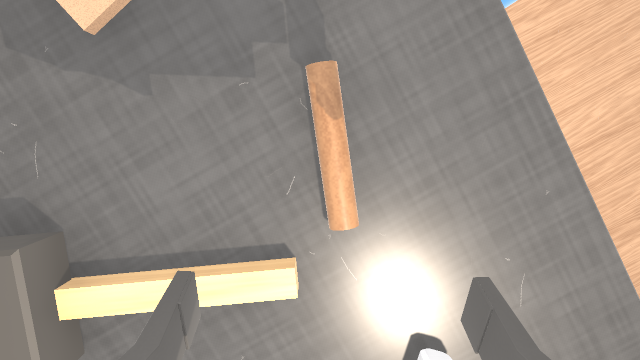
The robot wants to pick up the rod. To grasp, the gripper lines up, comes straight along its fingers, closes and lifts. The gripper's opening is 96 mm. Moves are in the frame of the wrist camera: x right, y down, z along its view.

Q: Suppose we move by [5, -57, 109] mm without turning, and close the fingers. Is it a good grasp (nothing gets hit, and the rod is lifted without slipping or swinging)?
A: No.

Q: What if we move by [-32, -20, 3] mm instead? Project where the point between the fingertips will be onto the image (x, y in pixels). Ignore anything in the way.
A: [246, 240]

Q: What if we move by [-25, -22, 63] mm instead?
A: [281, 217]
